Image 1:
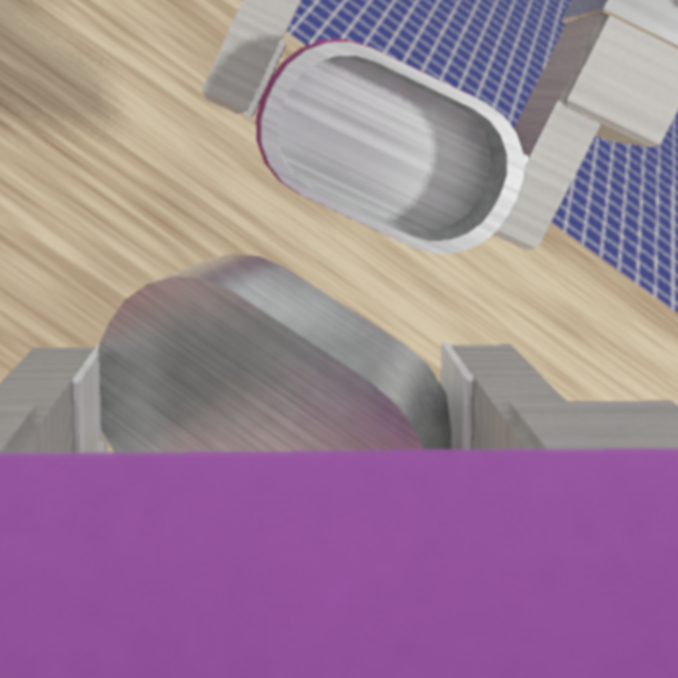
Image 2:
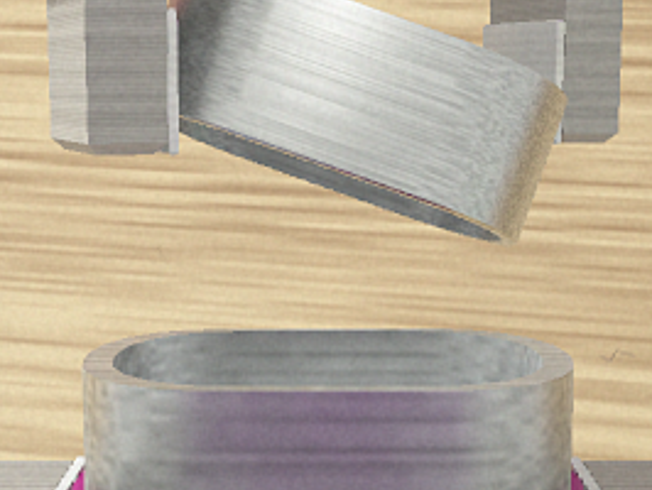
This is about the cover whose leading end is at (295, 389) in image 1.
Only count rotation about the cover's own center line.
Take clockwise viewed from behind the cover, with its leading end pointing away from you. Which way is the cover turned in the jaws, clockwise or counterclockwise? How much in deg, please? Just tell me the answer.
28° clockwise

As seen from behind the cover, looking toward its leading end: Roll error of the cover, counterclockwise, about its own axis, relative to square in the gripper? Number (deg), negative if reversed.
-28

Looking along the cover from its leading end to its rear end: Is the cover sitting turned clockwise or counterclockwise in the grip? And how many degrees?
28° counterclockwise
